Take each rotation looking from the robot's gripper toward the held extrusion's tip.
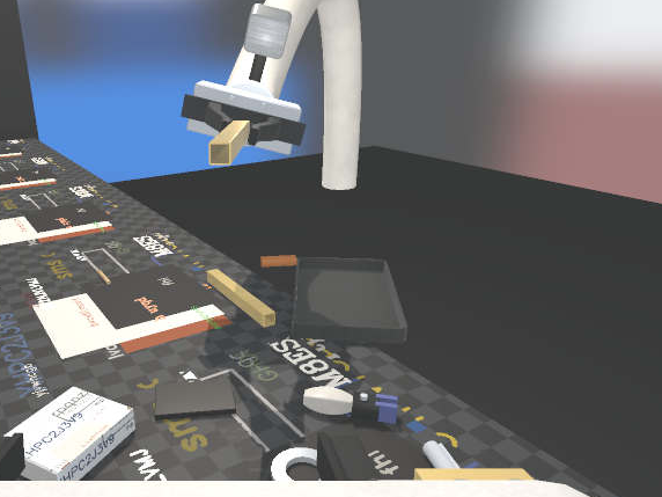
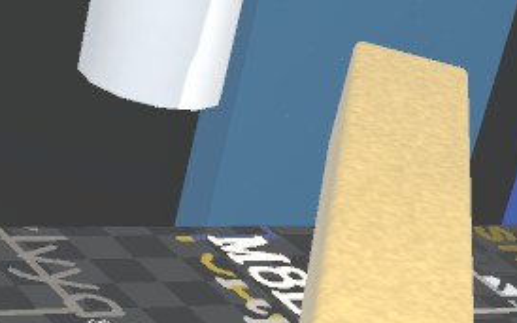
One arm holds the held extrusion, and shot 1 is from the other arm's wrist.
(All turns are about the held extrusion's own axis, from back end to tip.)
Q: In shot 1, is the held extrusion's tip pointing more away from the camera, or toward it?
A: toward

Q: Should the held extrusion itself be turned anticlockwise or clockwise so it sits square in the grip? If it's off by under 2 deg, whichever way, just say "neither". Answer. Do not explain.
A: anticlockwise

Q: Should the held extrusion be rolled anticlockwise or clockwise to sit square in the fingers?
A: anticlockwise
